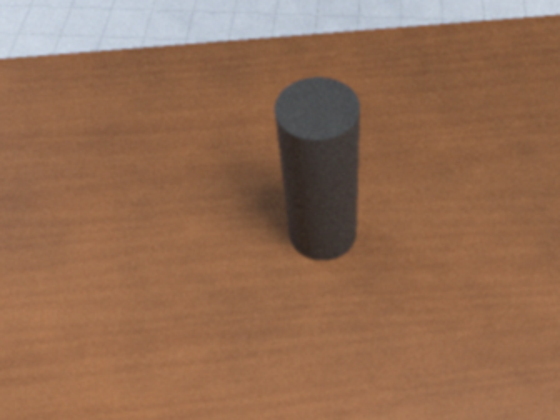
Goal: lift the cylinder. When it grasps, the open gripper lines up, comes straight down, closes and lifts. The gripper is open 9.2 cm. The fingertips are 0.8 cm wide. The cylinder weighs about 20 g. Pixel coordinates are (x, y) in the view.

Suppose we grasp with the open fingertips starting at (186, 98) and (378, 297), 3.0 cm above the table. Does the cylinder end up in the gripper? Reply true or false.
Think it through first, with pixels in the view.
Way in: clear.
The fingers overlap it by 2.7 cm from their tips.
They only catch its edge, so the first finger pushes it aside.
Answer: false
